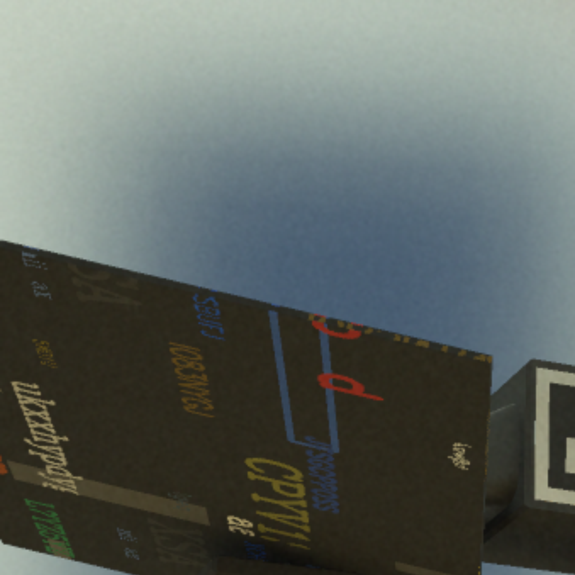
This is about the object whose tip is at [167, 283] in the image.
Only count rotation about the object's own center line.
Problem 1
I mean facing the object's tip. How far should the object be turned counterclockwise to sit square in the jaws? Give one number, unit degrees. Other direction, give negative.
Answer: 13
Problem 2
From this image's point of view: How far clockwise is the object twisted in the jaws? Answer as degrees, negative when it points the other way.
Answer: 13
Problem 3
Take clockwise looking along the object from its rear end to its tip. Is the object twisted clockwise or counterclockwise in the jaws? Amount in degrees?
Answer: Counterclockwise, 13°
